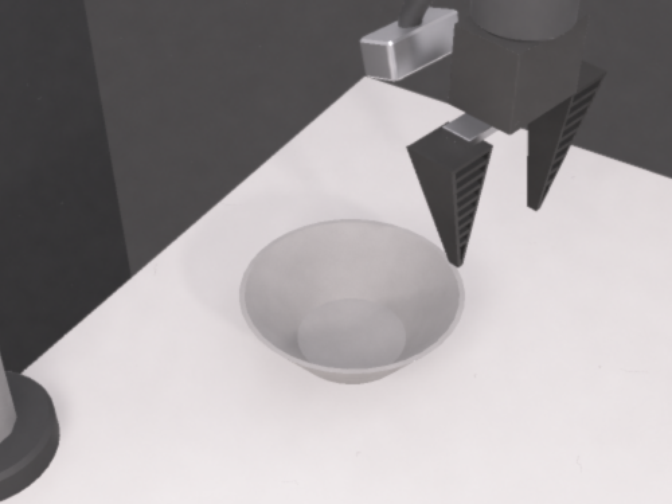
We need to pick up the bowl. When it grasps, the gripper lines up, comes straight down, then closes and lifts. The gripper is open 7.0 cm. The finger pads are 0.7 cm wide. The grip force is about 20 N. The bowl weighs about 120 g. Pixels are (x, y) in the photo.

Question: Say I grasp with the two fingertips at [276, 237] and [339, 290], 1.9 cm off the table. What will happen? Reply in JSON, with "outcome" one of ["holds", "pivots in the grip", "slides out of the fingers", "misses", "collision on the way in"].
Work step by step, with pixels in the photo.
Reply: Way in: clear.
The fingers overlap it by 2.5 cm from their tips.
Width at the pads: 2.4 cm
Once gripped, the pads press on it about 20° from head-on.
Weight: about 120 g
Center of mass: [351, 319], 6.0 cm horizontally from the middle of where it's gripped
That's more twist than the pads can resist.
Answer: {"outcome": "pivots in the grip"}
